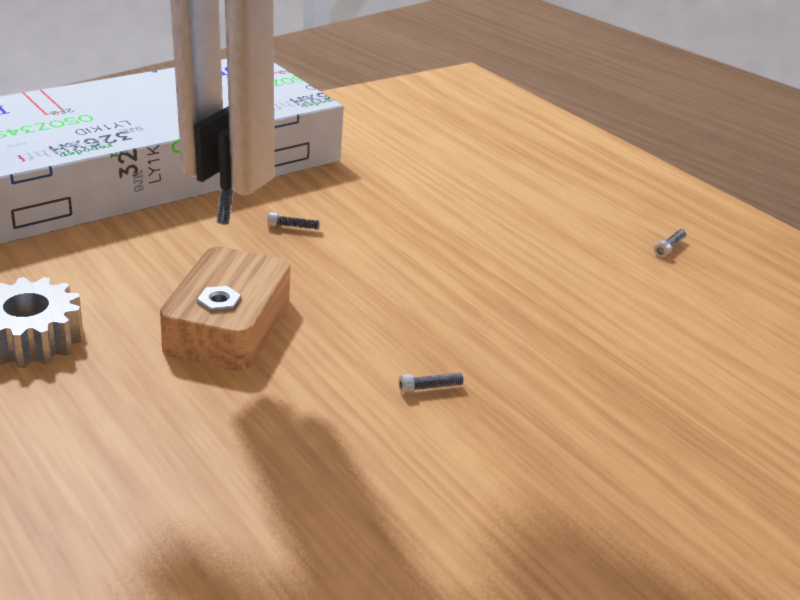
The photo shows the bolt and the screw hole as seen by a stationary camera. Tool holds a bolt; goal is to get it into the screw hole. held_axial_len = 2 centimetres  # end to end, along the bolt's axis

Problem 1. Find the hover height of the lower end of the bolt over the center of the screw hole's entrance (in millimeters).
25.4 mm

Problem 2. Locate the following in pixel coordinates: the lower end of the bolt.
(222, 222)

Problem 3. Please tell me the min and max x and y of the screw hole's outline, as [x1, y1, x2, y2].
[211, 292, 227, 300]

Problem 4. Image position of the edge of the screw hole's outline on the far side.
(219, 292)

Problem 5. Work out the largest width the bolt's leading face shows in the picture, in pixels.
14 px

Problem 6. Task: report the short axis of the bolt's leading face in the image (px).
5 px

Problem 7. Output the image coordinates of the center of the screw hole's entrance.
(219, 296)

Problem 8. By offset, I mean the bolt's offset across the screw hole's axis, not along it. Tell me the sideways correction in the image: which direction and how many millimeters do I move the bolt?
Left, 1.3 mm

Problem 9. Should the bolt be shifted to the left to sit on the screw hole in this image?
Yes

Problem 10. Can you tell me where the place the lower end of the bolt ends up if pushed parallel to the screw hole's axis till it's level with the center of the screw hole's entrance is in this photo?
(223, 294)

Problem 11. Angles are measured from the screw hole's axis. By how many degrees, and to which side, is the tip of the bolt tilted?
8° to the left

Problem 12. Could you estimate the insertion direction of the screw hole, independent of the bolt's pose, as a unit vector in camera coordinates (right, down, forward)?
[-0.09, 0.83, 0.54]

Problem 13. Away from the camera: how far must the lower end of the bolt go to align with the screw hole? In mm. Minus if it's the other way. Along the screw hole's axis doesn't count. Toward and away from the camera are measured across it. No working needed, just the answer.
-1.4

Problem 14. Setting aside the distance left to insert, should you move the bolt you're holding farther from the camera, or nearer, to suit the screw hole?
Nearer

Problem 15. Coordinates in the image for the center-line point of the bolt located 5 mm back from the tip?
(224, 206)

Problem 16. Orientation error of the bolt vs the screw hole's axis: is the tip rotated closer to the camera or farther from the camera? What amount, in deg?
closer, 9°

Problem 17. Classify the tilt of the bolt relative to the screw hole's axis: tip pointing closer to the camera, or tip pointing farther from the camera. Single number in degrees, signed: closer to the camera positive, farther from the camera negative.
9

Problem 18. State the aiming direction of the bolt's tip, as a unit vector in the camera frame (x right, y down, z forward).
[-0.19, 0.91, 0.38]
